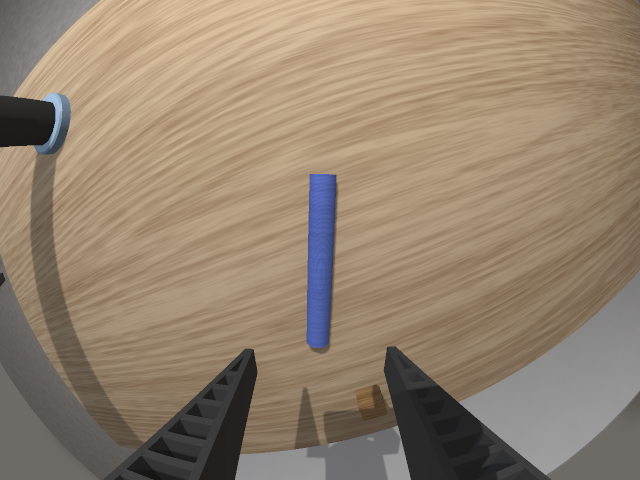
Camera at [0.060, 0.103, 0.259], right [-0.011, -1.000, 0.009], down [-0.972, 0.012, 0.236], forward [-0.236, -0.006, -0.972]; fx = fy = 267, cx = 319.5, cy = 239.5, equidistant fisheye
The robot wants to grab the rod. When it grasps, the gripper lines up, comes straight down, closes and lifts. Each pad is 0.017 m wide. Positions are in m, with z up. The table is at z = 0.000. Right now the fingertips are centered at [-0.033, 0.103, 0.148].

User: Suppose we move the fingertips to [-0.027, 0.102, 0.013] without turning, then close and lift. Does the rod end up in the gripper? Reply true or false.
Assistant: true

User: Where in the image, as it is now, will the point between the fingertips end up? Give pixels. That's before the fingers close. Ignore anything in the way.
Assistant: [320, 266]

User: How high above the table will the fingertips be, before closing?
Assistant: 0.013 m
